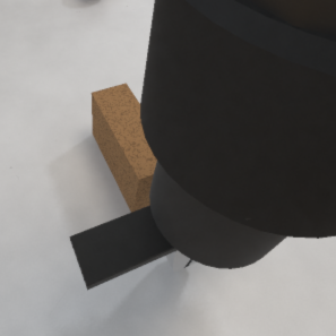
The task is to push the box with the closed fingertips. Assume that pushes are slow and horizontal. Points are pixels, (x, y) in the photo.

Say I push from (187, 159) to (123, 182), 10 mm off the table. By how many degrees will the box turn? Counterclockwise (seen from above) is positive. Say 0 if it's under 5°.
-51
